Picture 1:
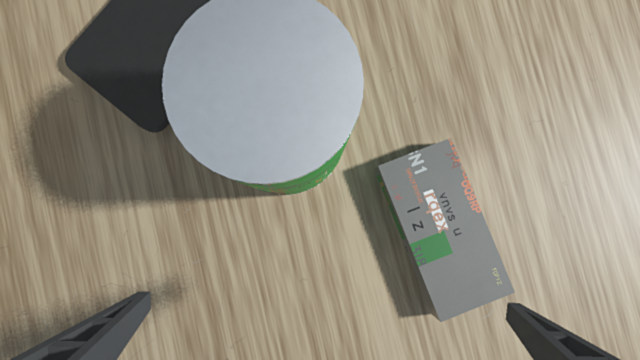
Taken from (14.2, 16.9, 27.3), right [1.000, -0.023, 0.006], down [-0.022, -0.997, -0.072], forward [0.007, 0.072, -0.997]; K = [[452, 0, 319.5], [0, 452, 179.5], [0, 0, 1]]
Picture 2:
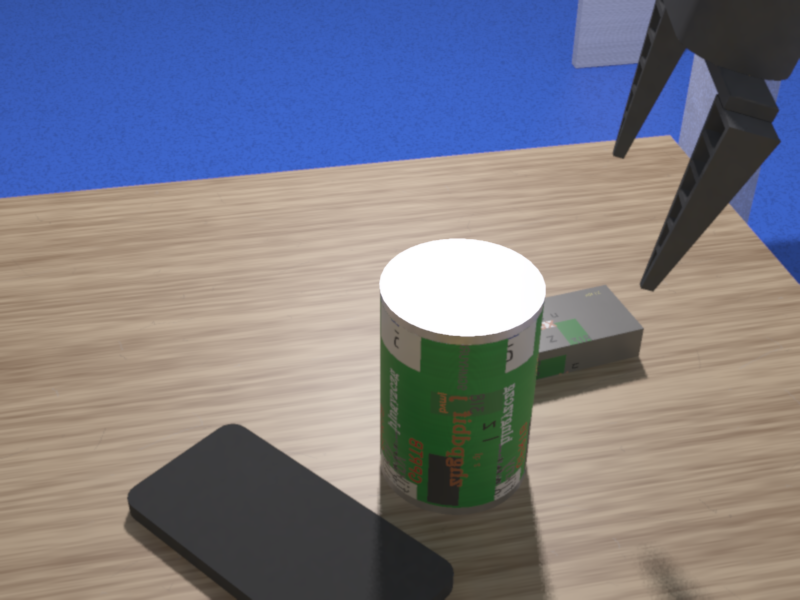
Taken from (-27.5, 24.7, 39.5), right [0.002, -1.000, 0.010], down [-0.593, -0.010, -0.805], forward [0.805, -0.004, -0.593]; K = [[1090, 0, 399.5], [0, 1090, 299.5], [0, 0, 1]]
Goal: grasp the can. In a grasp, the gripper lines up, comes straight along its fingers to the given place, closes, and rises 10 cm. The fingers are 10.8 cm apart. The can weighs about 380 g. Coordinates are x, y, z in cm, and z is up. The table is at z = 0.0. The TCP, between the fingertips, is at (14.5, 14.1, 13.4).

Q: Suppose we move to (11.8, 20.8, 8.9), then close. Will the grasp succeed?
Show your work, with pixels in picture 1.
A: Open fingertips: (127, 116) and (389, 124)
Their height above the table: 8.9 cm
Way in: clear.
The fingers overlap it by 2.3 cm from their tips.
Width at the pads: 7.2 cm
Once gripped, the pads press on it about 10° from head-on.
Weight: about 380 g
Center of mass: (276, 115)
The pads can hold that.
Answer: Yes.

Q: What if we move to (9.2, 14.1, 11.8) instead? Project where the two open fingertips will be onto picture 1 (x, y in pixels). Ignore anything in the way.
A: (9, 295) and (329, 304)

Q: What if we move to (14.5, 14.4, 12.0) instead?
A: (167, 284) and (490, 294)

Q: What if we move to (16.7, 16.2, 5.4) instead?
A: (257, 223) and (481, 230)

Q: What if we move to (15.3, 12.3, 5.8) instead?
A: (227, 308) and (458, 315)

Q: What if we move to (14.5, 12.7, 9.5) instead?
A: (187, 317) and (467, 326)

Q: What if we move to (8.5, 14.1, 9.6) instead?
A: (30, 285) and (310, 293)
